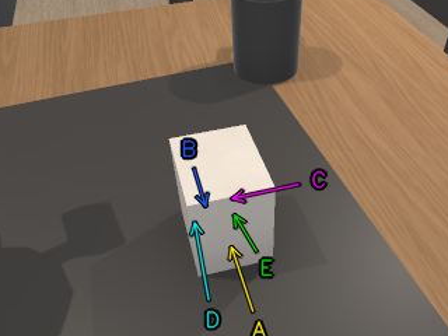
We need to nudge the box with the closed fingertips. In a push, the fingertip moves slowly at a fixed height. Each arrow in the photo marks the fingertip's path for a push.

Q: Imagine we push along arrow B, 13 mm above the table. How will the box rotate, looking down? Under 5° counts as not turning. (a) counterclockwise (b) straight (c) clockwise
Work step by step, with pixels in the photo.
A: The push goes from (193, 168) to (205, 205).
In the photo, it goes mostly down.
The center of mass is at (222, 200). Projected to the push's height, it's at (223, 221).
The push's line passes left of the center of mass.
Pushing down, left of the center of mass, turns it counterclockwise.
Answer: a
